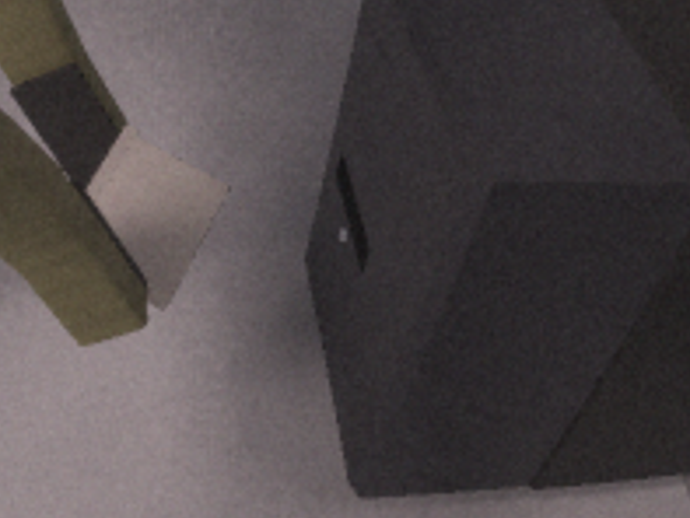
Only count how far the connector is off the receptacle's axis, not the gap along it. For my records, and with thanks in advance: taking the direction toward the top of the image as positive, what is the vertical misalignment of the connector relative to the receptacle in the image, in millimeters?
-5.3 mm

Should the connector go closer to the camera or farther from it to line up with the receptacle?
Farther

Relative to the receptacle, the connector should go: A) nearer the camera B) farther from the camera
B

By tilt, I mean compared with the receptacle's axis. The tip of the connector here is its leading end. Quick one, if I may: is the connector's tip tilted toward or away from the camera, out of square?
Toward

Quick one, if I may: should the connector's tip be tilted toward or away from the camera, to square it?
Away

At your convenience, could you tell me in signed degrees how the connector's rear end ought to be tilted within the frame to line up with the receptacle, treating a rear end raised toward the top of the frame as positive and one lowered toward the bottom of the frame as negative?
-29°

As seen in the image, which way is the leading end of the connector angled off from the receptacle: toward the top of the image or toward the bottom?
bottom
